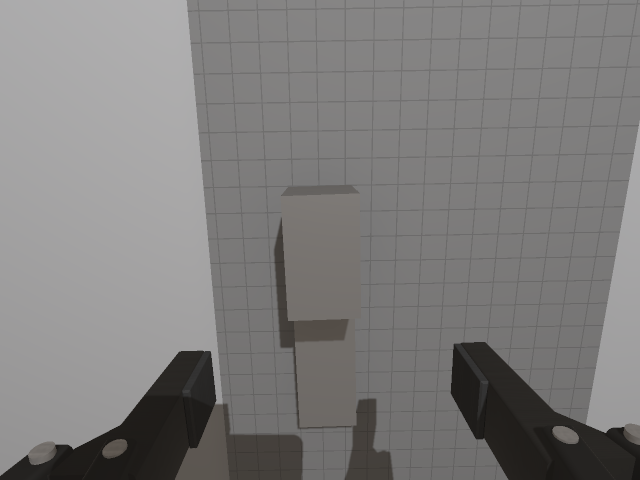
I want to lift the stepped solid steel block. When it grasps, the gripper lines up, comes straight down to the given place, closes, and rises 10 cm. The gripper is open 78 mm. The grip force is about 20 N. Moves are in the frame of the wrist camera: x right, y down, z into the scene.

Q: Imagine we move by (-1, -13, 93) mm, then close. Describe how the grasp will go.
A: It's held firmly, and lifts cleanly.

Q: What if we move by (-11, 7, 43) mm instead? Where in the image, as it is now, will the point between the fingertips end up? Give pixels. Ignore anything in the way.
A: (305, 353)

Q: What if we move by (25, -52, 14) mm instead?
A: (399, 216)

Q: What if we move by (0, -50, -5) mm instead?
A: (333, 218)

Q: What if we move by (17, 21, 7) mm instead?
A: (381, 426)

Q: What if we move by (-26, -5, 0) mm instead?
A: (255, 356)

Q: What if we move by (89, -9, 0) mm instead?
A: (605, 344)

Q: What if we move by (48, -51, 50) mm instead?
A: (431, 222)

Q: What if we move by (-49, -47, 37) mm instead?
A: (214, 232)
